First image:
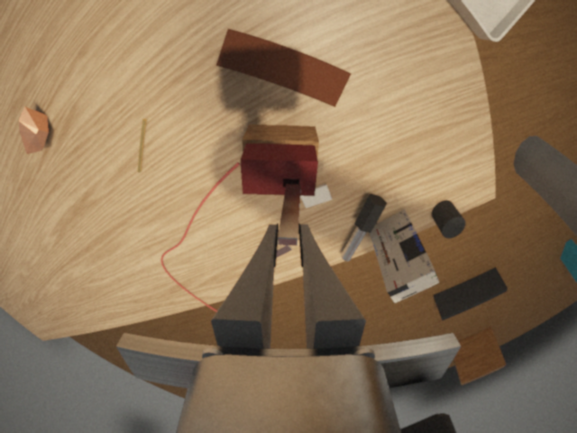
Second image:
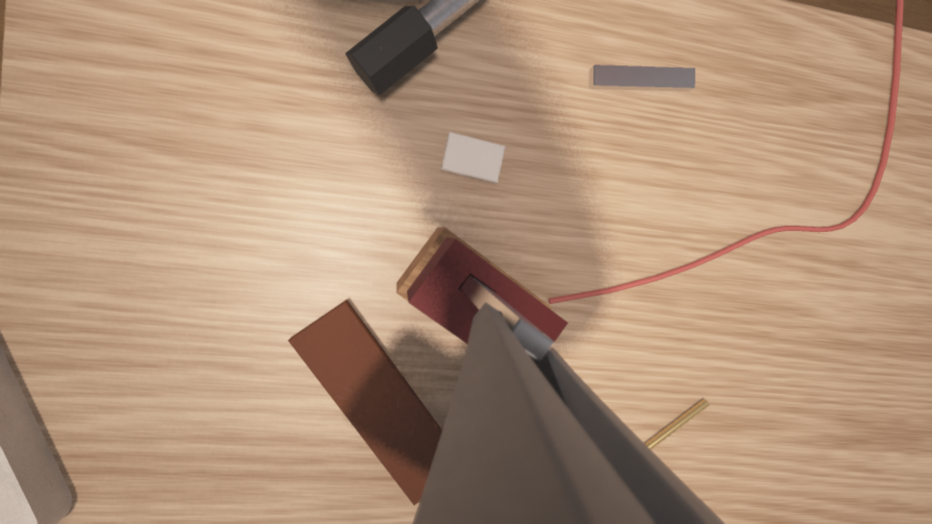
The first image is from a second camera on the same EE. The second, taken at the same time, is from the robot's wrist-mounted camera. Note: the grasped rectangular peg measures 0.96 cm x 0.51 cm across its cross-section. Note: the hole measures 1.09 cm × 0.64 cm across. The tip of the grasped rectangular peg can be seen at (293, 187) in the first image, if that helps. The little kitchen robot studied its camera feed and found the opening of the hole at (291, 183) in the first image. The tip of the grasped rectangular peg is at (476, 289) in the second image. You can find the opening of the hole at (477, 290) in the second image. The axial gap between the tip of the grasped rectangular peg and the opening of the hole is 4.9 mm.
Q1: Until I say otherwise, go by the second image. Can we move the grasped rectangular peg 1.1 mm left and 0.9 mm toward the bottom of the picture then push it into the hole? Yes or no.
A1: No. That move goes the wrong way. Tilt the grasped rectangular peg's rear end 4 deg toward the top of the picture, pivoting on its tip. Shift the grasped rectangular peg 1.1 mm right and 0.9 mm toward the bottom of the picture. Then guide it straight in.
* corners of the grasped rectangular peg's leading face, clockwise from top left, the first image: (286, 184), (300, 184), (300, 190), (286, 190)
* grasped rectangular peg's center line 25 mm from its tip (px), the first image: (291, 209)
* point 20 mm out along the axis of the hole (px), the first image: (291, 200)
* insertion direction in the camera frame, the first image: [0.01, -0.62, 0.79]
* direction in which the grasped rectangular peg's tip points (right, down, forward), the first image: [0.07, -0.59, 0.81]
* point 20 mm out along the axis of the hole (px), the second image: (489, 299)
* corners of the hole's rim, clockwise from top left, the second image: (470, 273), (495, 292), (484, 307), (458, 288)
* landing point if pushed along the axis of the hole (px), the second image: (474, 287)
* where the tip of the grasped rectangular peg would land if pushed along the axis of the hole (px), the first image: (293, 183)
